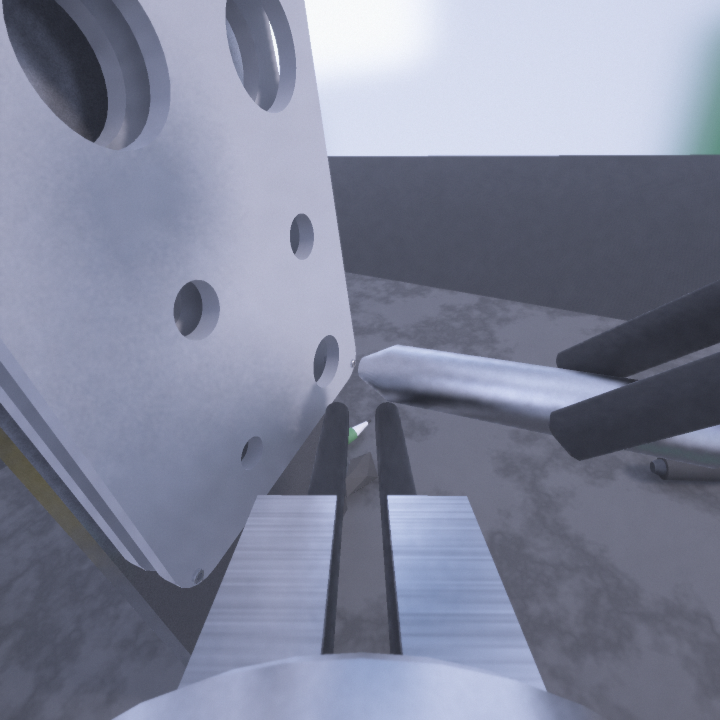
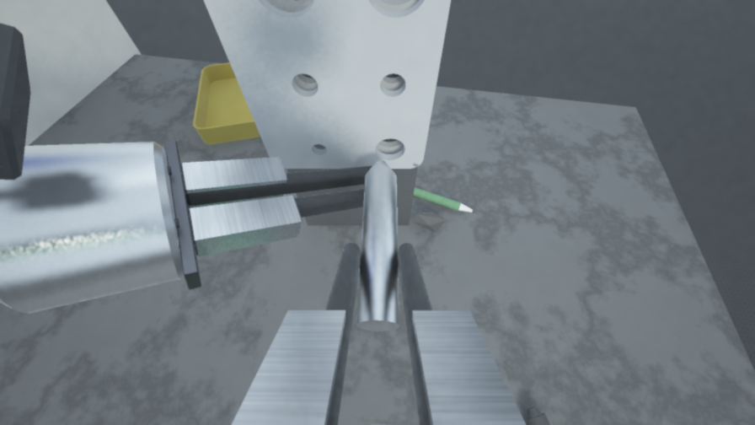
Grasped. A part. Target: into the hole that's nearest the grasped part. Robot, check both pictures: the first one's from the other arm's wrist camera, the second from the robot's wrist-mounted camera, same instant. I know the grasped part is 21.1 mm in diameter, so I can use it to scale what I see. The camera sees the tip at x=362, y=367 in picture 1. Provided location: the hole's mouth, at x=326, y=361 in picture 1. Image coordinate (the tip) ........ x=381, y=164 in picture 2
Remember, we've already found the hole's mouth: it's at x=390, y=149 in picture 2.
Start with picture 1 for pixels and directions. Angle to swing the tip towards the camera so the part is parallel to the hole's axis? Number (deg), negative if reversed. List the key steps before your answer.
If it were straight, the part would be seen about 67° from end-on
It's seen about 66° from end-on
Its back end leans 67 - 66 = 1° towards the camera, so its tip points away from the camera
=> +1
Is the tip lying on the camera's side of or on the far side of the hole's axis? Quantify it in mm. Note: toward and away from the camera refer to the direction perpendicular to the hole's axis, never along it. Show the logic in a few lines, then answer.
Picture 1: tip at x=362, y=367, hole at x=326, y=361
Picture 2: tip at x=381, y=164, hole at x=390, y=149
Let g be the gap along the axis, d the offset away from picture 1's camera, and s the offset downward in picture 1
s ≈ 0.0 mm
In picture 1 it looks 13.7 mm out along the axis: 0.89 g + 0.46 d = 13.7
In picture 2 it looks -6.6 mm across the axis (right is positive): 0.74 d - 0.67 s = -6.6
Solving: g = 20.0 mm, d = -8.9 mm
=> 8.9 mm to the camera's side
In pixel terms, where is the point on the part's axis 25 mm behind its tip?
x=426, y=378
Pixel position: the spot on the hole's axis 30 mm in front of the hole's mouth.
x=394, y=372
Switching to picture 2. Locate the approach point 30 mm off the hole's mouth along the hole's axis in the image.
x=391, y=180
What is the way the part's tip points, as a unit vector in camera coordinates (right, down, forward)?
[0.02, -0.83, 0.56]
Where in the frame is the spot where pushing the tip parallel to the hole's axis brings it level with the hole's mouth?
x=381, y=144
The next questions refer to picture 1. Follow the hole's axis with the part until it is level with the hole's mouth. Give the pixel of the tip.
x=316, y=359
